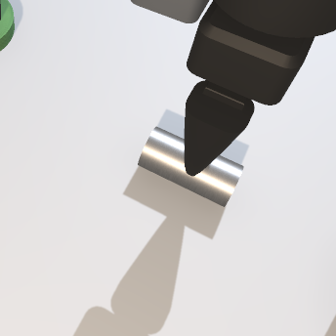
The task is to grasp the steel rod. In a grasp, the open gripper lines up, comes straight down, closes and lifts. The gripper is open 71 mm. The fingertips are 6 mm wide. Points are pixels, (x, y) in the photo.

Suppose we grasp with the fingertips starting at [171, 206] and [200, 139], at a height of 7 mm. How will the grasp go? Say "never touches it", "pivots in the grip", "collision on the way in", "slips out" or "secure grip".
secure grip
